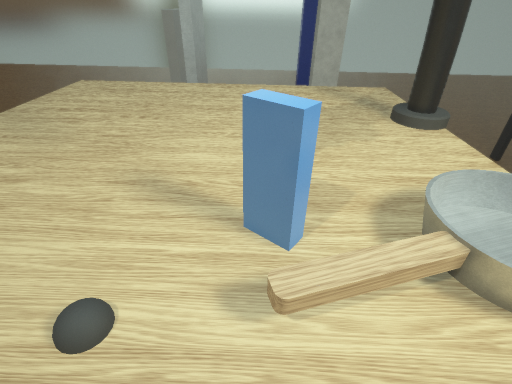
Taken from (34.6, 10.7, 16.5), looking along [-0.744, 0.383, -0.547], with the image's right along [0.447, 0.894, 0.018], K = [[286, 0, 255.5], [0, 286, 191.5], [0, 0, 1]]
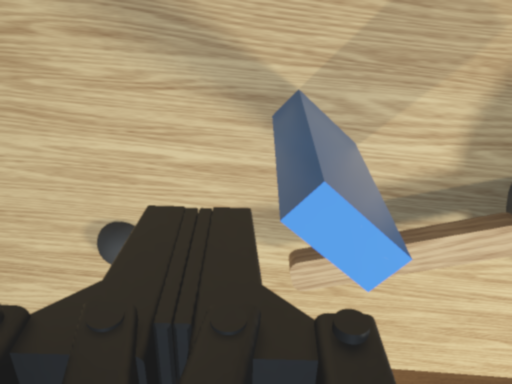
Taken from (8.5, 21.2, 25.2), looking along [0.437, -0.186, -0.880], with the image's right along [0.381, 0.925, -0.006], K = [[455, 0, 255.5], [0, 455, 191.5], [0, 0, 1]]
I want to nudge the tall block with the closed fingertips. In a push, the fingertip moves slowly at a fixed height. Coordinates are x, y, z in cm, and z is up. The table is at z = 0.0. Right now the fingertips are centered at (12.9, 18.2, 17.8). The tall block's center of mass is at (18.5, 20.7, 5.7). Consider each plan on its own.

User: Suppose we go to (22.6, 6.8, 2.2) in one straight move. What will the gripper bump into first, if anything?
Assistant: Nothing

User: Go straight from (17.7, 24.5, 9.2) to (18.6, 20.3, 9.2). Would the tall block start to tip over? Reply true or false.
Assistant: true

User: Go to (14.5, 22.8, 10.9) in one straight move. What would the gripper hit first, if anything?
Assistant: Nothing
